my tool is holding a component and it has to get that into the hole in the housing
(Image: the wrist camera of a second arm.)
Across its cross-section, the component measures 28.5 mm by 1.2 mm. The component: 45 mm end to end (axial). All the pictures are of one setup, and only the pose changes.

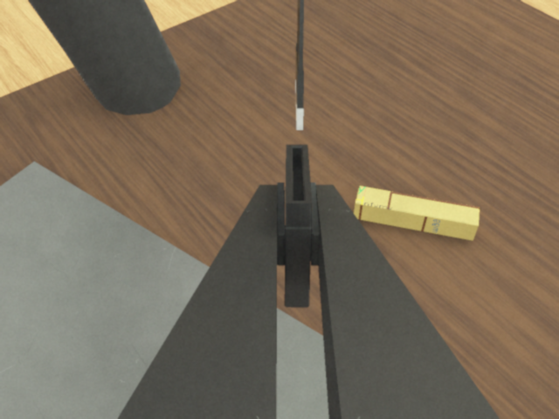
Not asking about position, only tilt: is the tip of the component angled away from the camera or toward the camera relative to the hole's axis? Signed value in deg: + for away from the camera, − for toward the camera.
0
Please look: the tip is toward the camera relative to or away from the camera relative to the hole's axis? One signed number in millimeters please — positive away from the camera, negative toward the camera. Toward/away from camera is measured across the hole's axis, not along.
0
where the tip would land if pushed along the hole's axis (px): (297, 170)
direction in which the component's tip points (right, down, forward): [0.00, 0.90, 0.44]

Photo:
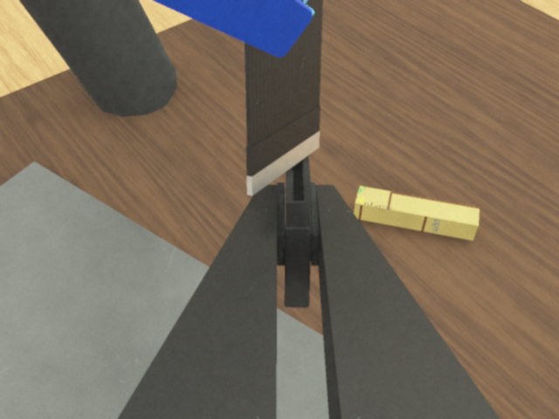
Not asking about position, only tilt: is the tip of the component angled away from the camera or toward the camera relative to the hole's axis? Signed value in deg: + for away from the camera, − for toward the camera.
2
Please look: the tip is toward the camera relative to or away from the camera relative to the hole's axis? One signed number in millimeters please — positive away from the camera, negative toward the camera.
-1
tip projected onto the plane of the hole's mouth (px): (286, 172)
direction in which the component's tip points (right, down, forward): [0.00, 0.88, 0.47]
